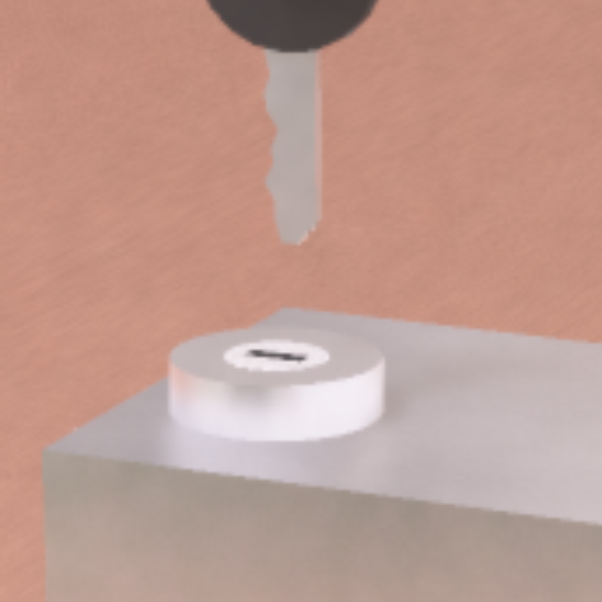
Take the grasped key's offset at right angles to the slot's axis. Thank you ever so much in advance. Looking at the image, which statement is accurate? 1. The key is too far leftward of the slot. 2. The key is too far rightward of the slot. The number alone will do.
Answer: 2
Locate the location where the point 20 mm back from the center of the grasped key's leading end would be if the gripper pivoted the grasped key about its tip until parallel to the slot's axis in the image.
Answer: [292, 83]
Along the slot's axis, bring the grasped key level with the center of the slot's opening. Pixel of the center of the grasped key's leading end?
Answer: [293, 355]
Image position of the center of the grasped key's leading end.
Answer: [292, 241]
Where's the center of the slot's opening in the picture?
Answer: [276, 355]
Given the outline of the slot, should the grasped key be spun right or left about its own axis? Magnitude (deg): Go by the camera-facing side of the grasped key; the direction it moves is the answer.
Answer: Can't tell exactly from this view: probably between 22.0° left and 7.0° right. I'd look again from closer, or from another side.
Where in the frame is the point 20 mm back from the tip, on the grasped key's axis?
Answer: [290, 84]
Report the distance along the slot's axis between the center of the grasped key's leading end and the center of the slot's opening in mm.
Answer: 15 mm
